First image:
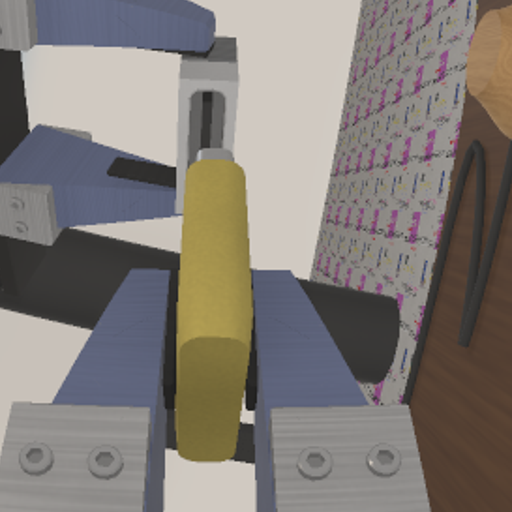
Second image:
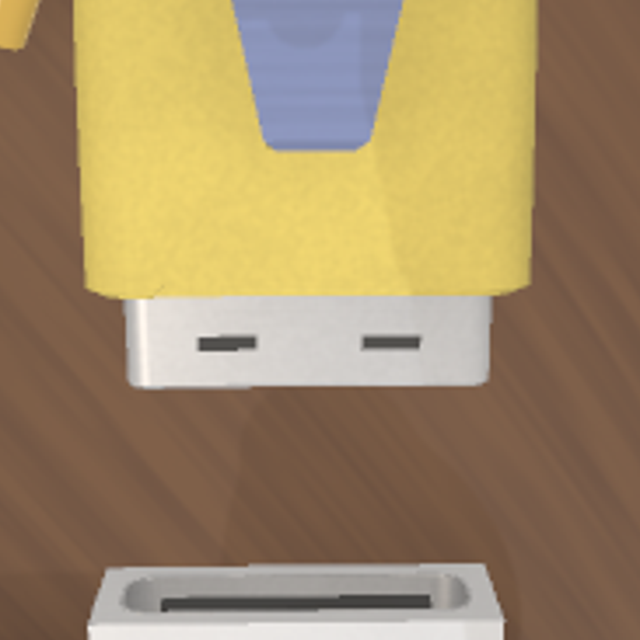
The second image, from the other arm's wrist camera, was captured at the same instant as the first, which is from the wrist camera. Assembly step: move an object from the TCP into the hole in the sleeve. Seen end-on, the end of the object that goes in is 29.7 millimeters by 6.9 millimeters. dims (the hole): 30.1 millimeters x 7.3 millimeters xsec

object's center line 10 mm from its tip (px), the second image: (307, 258)
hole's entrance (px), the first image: (205, 151)
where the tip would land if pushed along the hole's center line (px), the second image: (310, 585)

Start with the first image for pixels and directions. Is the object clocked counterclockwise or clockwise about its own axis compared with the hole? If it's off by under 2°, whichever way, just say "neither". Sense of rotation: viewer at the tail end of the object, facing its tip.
neither
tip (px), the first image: (211, 211)
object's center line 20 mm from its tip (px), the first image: (210, 283)
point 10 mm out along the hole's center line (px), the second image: (294, 485)
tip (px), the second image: (308, 376)
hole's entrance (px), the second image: (295, 592)
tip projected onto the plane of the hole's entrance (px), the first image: (212, 156)

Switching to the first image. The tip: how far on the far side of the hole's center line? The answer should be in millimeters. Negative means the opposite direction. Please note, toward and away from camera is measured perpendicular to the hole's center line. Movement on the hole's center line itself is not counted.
1.3

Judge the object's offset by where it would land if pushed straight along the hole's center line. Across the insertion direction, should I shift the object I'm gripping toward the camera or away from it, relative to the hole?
I should shift it toward the camera.
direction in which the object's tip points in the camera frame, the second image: [0.01, 0.90, 0.44]

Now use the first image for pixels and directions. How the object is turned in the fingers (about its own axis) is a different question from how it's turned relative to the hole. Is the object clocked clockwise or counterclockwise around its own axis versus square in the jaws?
clockwise

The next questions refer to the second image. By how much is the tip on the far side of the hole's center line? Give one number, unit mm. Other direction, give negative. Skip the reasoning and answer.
1.6
